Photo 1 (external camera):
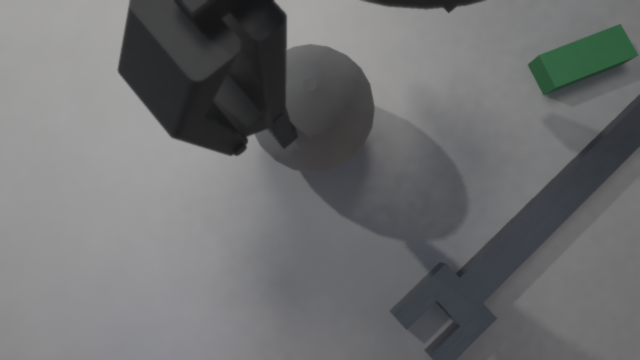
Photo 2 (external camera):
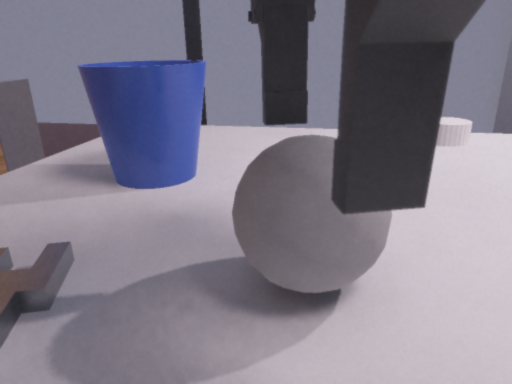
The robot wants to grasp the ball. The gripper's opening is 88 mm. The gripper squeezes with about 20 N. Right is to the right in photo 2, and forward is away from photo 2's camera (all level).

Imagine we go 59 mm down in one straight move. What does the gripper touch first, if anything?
The ball
